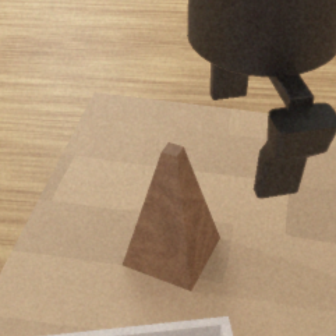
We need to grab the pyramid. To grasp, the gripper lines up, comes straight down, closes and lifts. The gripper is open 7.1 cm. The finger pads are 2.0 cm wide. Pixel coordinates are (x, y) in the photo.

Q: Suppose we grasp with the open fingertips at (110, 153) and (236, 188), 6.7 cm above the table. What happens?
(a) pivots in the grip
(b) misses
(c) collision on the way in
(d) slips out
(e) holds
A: e
